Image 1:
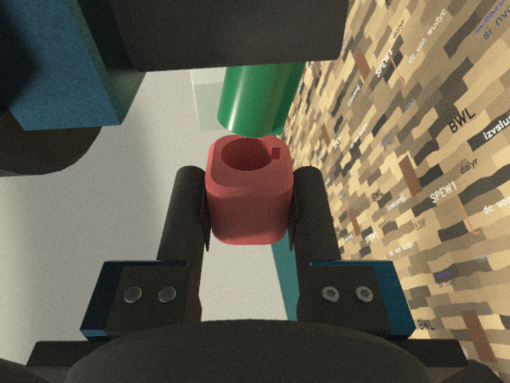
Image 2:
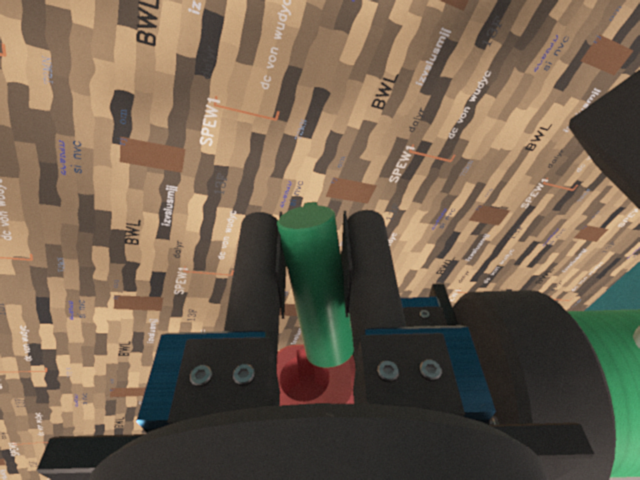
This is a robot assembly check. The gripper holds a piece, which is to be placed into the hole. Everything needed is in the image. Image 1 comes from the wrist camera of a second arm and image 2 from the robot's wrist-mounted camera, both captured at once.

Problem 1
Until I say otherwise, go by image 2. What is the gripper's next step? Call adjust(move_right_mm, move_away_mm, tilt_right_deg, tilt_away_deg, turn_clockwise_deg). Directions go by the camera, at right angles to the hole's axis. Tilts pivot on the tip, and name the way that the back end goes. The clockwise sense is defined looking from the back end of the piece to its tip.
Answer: adjust(-9.2, 1.1, 5, -14, -6)
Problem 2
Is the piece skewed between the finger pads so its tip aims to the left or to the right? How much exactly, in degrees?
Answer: Right, 7.8°
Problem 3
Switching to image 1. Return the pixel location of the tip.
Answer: (244, 123)
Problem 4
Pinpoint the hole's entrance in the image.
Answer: (247, 153)
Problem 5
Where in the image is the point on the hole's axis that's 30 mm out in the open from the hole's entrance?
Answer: (246, 64)
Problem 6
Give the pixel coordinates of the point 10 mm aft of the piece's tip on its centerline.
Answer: (253, 89)
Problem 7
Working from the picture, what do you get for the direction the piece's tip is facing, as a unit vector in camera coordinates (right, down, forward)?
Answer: [-0.25, 0.75, 0.61]
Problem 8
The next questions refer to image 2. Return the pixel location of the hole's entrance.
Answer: (304, 377)
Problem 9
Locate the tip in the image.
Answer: (329, 350)
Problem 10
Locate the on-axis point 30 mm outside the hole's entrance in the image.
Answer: (298, 326)
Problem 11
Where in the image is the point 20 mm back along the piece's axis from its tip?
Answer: (320, 300)
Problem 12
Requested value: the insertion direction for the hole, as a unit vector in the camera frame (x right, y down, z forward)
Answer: [0.04, 0.74, 0.67]
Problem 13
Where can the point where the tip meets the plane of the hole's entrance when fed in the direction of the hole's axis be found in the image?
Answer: (330, 378)
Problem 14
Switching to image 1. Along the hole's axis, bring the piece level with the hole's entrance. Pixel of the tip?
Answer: (245, 171)
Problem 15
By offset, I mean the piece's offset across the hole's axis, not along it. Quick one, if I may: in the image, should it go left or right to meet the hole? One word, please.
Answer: right
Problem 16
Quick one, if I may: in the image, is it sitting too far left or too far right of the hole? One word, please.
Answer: left
